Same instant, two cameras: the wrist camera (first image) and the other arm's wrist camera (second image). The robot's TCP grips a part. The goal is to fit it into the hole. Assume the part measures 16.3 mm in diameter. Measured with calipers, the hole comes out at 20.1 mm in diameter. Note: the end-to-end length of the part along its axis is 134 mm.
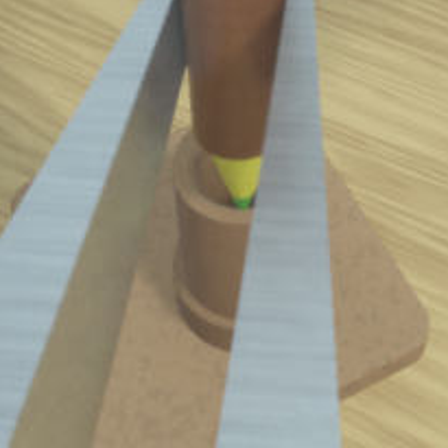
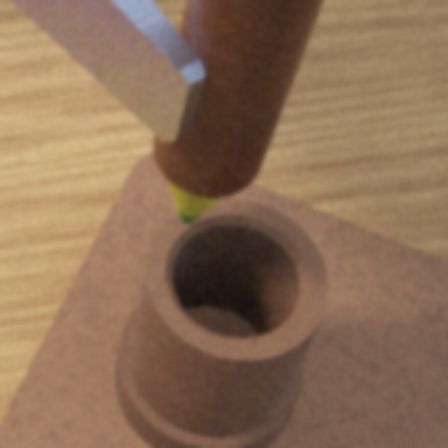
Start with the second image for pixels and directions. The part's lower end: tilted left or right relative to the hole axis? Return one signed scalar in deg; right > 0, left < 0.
-1.8

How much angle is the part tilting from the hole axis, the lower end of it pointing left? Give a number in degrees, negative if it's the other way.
1.8

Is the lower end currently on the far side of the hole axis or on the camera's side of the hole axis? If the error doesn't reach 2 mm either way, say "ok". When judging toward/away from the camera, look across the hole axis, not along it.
far side

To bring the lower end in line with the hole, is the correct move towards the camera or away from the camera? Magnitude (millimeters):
6.5 mm towards

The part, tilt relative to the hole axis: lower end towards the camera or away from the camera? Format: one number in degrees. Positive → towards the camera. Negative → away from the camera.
-0.9
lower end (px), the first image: [242, 207]
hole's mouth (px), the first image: [245, 161]
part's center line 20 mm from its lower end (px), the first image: [240, 131]
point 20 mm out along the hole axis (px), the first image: [243, 90]
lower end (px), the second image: [186, 219]
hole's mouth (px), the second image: [236, 276]
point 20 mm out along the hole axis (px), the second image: [256, 214]
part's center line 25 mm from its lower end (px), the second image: [210, 139]
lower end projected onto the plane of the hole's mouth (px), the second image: [185, 224]
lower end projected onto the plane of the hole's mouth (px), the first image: [242, 213]
